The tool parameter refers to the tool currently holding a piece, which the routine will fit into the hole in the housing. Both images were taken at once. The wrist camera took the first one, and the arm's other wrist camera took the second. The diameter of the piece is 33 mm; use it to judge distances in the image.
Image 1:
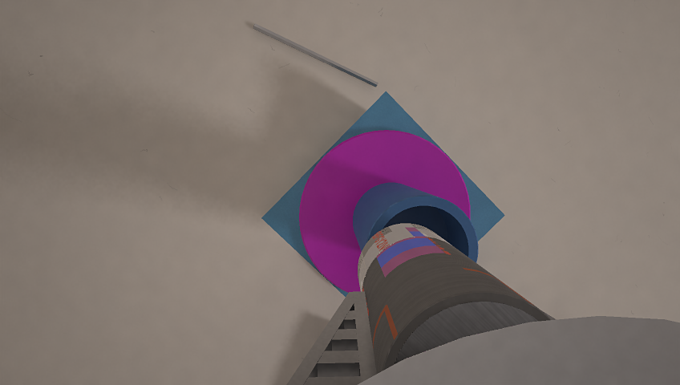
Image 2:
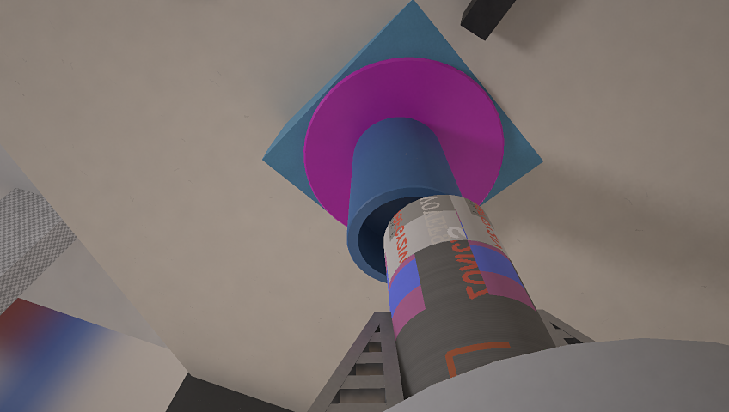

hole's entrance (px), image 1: (422, 252)
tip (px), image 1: (404, 269)
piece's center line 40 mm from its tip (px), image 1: (440, 325)
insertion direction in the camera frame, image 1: [-0.04, -0.10, 0.99]
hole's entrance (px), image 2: (409, 241)
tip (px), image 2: (437, 239)
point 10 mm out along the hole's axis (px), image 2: (413, 261)
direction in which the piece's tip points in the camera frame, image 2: [-0.02, -0.55, 0.83]
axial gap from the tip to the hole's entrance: 5 mm
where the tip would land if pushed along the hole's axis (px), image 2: (434, 229)
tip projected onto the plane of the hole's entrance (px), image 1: (401, 265)
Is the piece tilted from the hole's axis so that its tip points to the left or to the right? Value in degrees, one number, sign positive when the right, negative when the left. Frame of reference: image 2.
-1
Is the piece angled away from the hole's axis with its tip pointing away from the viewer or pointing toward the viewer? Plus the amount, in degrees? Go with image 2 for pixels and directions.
toward, 1°
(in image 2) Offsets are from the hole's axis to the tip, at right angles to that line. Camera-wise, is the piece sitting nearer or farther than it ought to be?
nearer
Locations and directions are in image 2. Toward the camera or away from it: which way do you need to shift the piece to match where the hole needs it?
Away
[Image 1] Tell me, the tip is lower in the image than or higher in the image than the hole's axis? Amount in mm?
lower, 5 mm
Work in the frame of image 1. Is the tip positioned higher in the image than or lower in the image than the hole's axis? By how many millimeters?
lower, 5 mm
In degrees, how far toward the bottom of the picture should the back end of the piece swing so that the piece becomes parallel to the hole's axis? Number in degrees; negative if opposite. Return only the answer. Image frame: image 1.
1
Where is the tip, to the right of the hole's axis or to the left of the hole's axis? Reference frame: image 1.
left
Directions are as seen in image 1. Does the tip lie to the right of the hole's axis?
no
